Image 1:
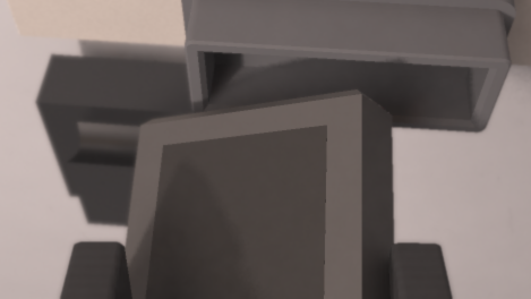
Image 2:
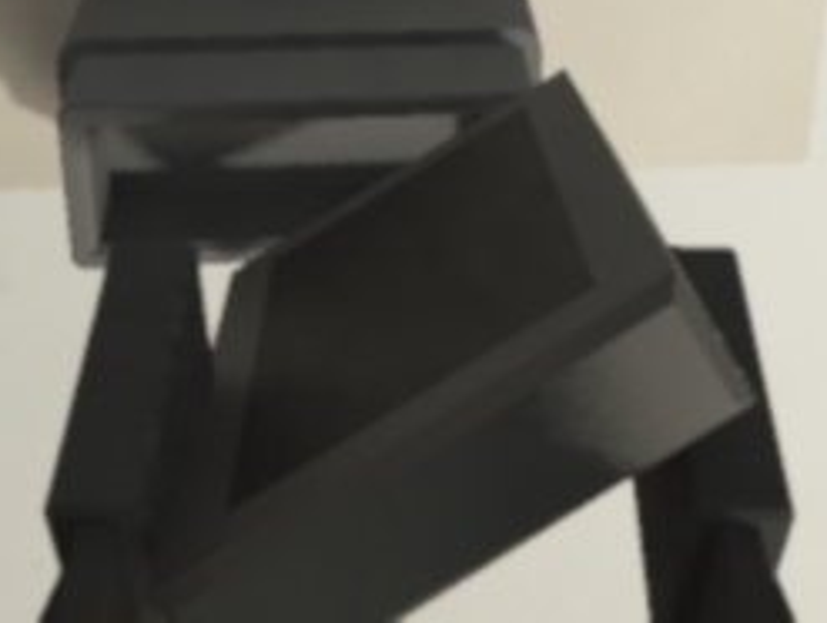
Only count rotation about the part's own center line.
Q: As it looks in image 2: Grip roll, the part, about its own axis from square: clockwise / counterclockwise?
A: Counterclockwise
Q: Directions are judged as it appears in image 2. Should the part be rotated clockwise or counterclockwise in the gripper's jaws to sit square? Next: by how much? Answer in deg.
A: 32 degrees clockwise
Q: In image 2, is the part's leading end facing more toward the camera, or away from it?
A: Away
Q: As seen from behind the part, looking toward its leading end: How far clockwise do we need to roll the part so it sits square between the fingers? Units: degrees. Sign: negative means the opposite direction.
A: 32
